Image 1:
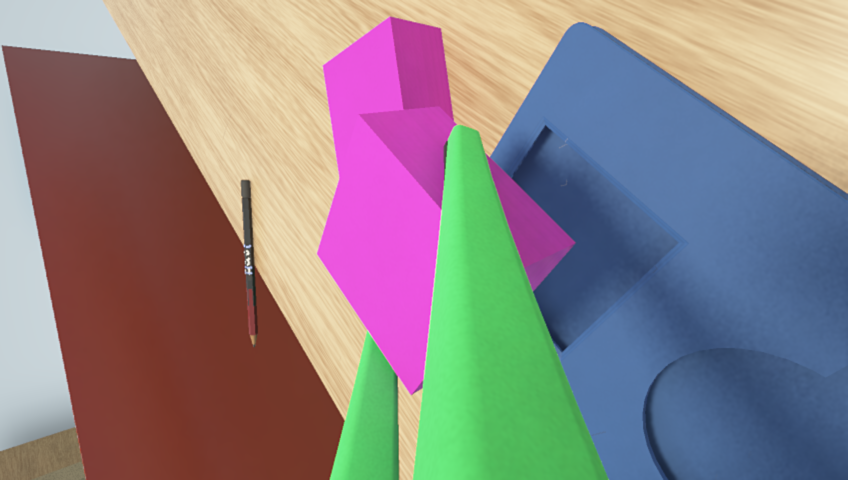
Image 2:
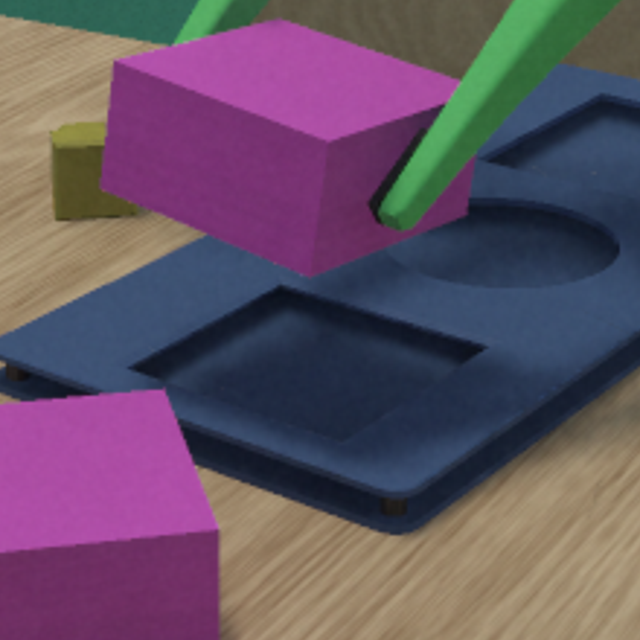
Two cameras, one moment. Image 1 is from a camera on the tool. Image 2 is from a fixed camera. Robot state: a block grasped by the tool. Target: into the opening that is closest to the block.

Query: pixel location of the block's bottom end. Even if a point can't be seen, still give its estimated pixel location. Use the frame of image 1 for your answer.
(459, 237)
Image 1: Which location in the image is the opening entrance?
(552, 241)
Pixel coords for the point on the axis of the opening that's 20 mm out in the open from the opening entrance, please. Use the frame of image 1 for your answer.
(513, 251)
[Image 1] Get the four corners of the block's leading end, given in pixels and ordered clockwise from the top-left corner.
(439, 106), (575, 243), (477, 354), (383, 233)
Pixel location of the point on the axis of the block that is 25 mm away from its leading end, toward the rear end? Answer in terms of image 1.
(388, 262)
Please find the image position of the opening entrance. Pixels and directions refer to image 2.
(309, 353)
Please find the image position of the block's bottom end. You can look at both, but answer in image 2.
(285, 202)
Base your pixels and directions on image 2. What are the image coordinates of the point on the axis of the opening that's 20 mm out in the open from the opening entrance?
(310, 260)
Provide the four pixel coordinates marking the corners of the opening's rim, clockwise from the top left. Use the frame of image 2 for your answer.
(125, 364), (281, 280), (489, 342), (342, 438)
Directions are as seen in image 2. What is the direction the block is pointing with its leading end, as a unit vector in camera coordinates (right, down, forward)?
[-0.12, 0.94, 0.32]
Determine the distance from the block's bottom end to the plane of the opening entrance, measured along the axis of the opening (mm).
35.0 mm
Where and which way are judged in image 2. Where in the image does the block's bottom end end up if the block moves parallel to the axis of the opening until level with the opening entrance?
(284, 368)
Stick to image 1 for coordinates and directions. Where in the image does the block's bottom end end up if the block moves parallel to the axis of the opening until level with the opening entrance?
(533, 223)
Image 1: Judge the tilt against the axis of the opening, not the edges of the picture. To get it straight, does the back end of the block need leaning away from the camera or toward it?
Toward the camera
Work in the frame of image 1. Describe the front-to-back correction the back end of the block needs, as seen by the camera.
Leaning toward the camera
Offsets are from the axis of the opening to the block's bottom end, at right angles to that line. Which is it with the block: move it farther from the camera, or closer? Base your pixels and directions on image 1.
Move it closer to the camera, 5.3 mm.
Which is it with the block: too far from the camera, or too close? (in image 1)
Too far from the camera, 5.3 mm.
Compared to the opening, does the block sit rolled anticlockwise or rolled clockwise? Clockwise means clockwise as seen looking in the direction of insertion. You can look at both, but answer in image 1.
Clockwise
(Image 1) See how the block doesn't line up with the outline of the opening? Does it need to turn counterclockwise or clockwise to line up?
counterclockwise
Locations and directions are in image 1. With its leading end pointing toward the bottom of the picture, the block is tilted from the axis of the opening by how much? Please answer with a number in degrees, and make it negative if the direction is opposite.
-7
